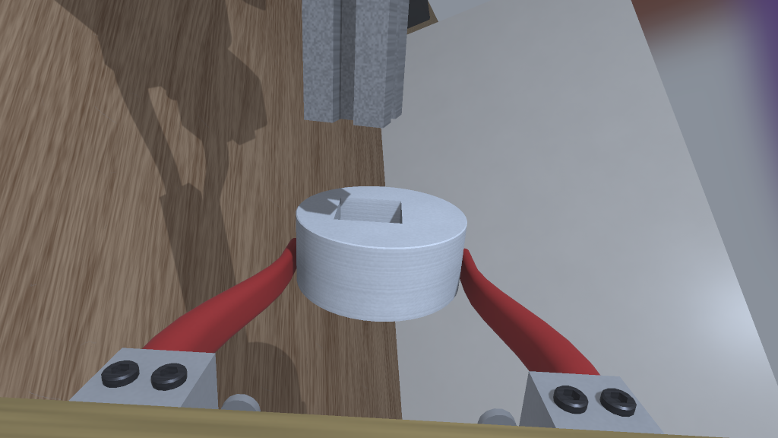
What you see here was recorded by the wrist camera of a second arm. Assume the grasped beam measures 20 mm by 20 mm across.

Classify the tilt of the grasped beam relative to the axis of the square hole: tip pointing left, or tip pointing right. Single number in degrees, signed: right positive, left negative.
+1
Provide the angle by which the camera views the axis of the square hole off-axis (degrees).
70°
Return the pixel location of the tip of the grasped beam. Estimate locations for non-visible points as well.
(355, 116)
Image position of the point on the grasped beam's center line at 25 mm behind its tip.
(358, 11)
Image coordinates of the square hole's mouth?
(369, 209)
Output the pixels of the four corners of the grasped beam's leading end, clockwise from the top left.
(304, 119), (333, 107), (401, 114), (383, 128)
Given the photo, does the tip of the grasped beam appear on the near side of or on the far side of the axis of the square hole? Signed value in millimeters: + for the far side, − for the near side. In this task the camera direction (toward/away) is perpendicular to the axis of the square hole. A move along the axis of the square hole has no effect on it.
-17.6
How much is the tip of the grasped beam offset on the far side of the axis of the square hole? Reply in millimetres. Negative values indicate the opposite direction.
-17.6
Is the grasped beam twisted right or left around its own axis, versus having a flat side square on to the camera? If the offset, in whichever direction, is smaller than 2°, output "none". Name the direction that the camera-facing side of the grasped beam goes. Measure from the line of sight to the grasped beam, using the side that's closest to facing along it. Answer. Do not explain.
left
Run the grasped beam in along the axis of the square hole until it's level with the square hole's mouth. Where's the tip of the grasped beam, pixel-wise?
(351, 230)
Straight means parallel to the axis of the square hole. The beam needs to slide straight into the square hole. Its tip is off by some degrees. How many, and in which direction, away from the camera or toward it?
2 degrees, away from the camera.
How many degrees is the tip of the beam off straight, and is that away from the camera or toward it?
2°, away from the camera
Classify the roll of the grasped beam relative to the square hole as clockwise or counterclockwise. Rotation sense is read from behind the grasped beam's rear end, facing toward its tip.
clockwise
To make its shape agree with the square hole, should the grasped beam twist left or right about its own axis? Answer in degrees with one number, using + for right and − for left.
+13
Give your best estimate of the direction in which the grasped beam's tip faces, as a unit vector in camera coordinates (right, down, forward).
[-0.05, 0.92, 0.38]
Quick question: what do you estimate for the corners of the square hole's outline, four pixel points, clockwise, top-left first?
(341, 197), (401, 200), (402, 223), (333, 219)
